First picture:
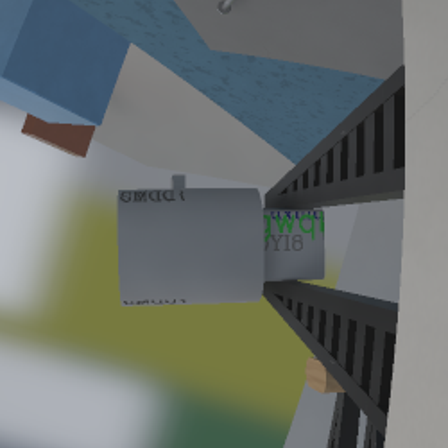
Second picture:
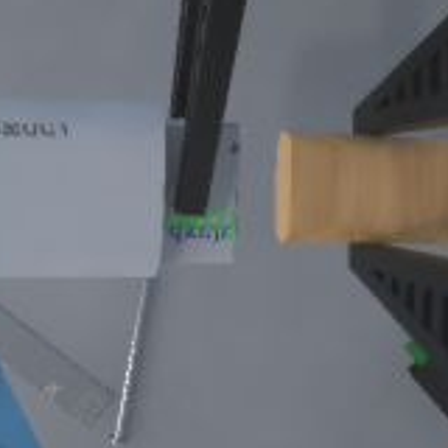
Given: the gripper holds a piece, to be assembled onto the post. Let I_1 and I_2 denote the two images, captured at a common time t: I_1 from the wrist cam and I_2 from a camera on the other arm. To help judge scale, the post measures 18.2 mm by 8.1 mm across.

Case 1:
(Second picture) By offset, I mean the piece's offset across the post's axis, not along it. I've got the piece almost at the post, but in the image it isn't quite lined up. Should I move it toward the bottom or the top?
top

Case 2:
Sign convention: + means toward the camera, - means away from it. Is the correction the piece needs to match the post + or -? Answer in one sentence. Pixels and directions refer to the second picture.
The correction is +.

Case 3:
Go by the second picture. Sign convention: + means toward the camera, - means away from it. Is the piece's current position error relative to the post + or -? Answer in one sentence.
The error is -.
